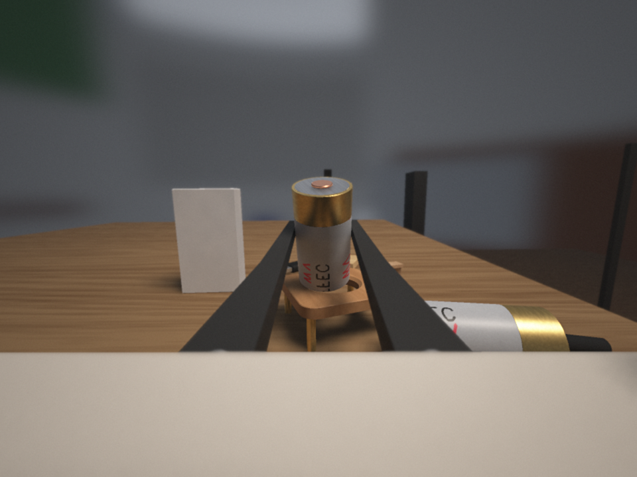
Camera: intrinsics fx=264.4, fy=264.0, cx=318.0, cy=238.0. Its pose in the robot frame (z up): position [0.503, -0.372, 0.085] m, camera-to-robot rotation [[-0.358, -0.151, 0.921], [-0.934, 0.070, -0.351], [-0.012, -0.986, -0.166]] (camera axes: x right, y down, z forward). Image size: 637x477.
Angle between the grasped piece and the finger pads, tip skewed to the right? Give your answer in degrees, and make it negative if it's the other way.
1
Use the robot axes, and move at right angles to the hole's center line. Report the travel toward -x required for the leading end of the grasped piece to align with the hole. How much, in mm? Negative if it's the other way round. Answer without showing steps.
0.1
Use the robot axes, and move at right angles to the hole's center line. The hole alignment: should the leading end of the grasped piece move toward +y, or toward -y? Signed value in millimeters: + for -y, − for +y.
6.0
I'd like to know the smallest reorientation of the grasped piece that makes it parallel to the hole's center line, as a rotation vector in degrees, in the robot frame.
[8, 18, 0]
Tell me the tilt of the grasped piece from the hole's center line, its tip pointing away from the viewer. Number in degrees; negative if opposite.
20
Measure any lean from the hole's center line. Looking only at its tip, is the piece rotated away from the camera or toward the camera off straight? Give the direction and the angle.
Away from the camera, 20°
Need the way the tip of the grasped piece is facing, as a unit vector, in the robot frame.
[0.31, -0.14, -0.94]
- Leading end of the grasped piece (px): (324, 275)
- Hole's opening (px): (332, 282)
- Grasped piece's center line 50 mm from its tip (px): (322, 204)
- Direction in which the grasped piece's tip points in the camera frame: [0.03, 0.87, 0.49]
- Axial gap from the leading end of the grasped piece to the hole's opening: 5.5 mm
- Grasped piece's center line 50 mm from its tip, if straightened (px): (323, 198)
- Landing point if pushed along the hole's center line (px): (324, 283)
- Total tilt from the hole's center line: 20°
